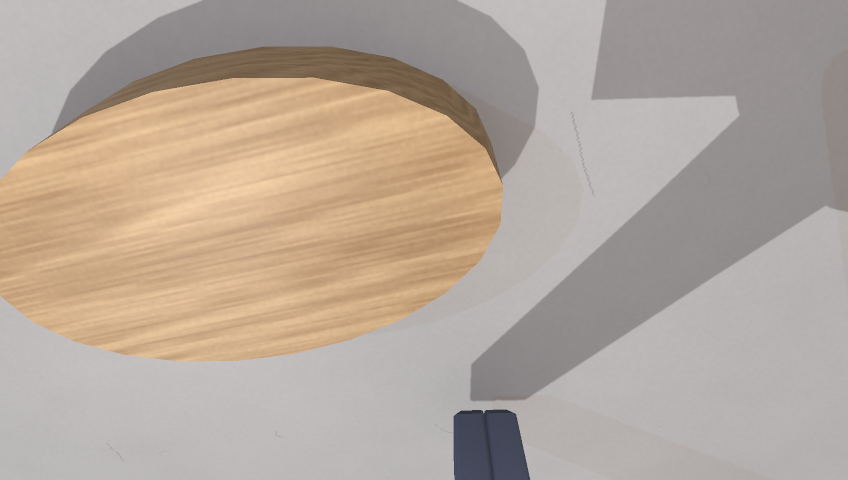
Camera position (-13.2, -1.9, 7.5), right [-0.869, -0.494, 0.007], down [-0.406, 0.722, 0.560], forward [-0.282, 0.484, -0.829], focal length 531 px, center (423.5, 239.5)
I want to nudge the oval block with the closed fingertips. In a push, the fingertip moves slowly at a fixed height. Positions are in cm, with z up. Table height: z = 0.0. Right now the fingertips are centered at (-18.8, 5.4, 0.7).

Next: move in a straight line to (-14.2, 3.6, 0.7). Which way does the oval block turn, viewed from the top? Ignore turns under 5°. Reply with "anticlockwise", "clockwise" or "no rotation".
no rotation

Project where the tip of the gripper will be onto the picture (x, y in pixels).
(309, 272)

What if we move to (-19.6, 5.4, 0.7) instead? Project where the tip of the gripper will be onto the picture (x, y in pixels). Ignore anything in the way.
(516, 437)
